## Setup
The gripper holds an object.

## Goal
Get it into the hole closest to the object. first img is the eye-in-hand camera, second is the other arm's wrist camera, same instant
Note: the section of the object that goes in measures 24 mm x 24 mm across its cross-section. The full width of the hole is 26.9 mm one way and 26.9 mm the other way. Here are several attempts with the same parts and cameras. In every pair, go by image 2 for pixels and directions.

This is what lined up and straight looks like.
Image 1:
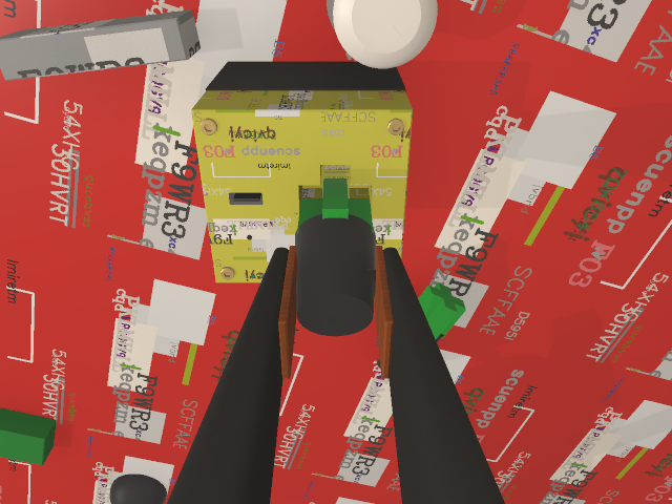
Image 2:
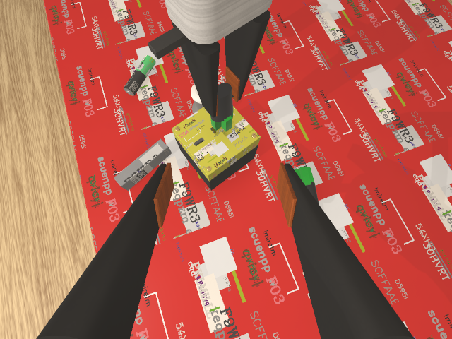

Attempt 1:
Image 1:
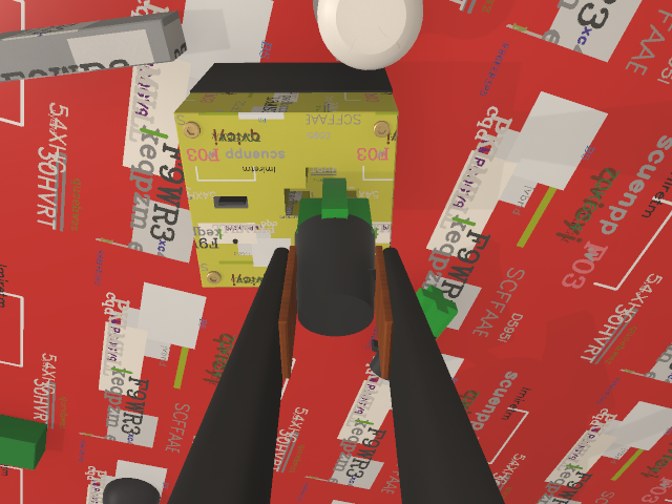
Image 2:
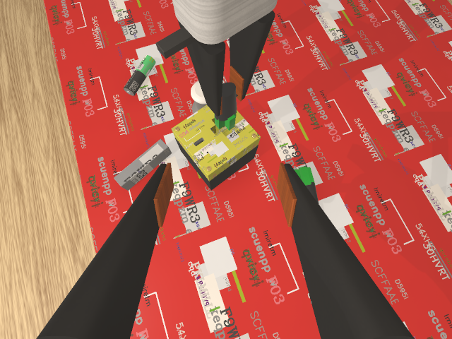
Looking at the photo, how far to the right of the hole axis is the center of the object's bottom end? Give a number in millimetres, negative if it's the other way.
3.7
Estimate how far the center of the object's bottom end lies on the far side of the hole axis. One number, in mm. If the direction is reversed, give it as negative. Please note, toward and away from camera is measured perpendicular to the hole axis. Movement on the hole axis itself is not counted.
2.8
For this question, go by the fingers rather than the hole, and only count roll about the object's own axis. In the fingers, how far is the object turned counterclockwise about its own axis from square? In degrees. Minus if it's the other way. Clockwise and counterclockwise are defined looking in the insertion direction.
0
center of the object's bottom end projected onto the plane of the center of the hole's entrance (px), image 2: (225, 123)

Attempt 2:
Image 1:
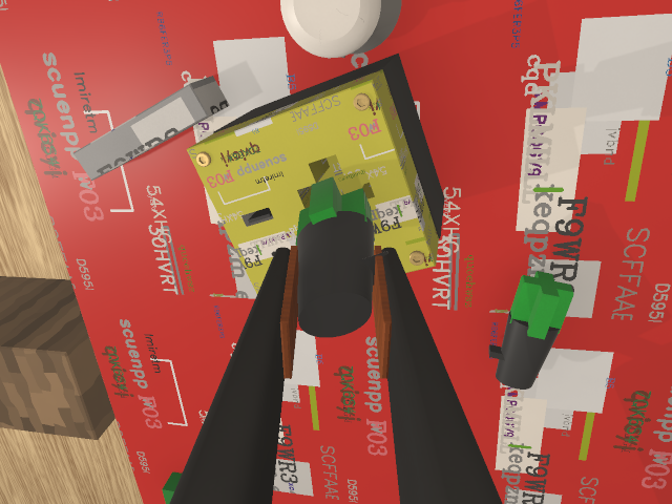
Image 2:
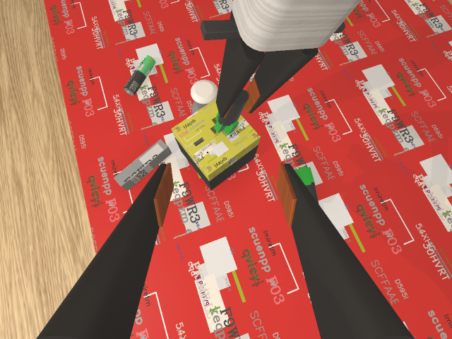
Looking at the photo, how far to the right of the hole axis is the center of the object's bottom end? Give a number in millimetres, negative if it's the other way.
2.0
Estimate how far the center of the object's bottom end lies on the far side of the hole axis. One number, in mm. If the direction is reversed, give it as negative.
-2.9
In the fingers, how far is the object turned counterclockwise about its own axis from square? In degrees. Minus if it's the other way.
22
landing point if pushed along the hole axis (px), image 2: (224, 127)
